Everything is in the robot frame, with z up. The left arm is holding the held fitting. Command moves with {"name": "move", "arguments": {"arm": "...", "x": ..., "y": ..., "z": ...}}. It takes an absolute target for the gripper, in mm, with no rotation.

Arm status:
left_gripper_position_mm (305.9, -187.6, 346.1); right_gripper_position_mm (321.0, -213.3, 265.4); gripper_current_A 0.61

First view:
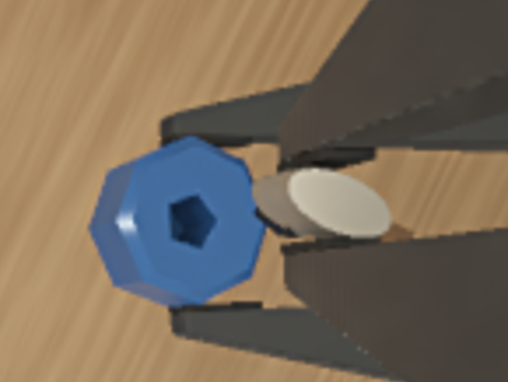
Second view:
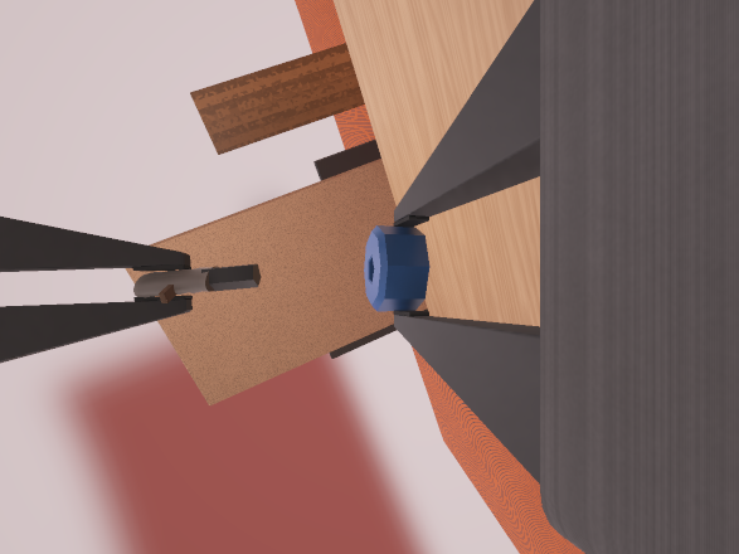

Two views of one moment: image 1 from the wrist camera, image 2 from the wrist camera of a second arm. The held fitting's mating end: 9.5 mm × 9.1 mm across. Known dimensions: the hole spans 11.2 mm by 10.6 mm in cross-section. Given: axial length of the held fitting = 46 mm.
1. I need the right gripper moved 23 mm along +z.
{"name": "move", "arguments": {"arm": "right", "x": 321.0, "y": -213.3, "z": 288.4}}
